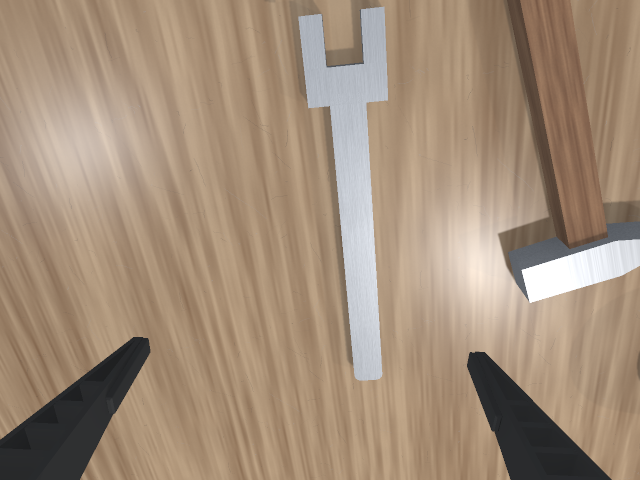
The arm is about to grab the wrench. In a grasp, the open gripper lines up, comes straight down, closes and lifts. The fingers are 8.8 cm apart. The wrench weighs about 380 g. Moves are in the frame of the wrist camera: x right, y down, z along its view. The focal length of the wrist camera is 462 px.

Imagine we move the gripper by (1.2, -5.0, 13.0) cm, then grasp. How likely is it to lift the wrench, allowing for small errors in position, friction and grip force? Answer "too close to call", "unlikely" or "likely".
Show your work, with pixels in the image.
Open fingertips: (256, 203) and (413, 209)
Their height above the table: 0.7 cm
Way in: clear.
The fingers overlap it by 0.4 cm from their tips.
Width at the pads: 1.8 cm
Once gripped, the pads press on it about 5° from head-on.
Weight: about 380 g
Center of mass: (355, 207), 0.1 cm horizontally from the middle of where it's gripped
The pads can hold that.
Answer: likely

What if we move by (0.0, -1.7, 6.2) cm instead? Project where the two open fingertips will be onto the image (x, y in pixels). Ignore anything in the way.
(205, 269) and (419, 278)

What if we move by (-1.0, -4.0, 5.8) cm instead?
(179, 212) and (397, 221)

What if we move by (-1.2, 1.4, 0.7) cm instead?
(117, 386) and (418, 400)

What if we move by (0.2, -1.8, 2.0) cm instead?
(180, 273) and (455, 285)

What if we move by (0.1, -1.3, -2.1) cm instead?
(120, 309) and (501, 326)

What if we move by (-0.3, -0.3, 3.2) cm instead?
(173, 314) and (428, 325)

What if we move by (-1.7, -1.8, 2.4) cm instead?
(124, 272) and (392, 283)
